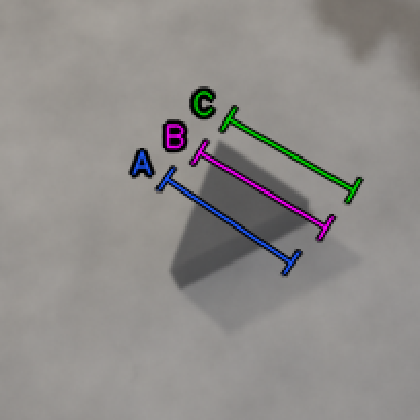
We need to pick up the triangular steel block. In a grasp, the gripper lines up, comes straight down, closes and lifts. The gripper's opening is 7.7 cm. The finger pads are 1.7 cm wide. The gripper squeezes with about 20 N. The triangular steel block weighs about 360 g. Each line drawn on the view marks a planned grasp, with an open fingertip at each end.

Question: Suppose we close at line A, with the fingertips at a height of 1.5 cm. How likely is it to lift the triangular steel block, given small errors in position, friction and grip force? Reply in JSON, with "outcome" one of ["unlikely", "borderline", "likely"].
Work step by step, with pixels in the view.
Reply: Open fingertips: [166, 178] and [291, 262]
Way in: clear.
The fingers overlap it by 1.0 cm from their tips.
Width at the pads: 3.9 cm
Once gripped, the pads press on it about 25° from head-on.
Weight: about 360 g
Center of mass: [236, 213], 0.6 cm horizontally from the middle of where it's gripped
The pads can hold that.
Answer: {"outcome": "likely"}
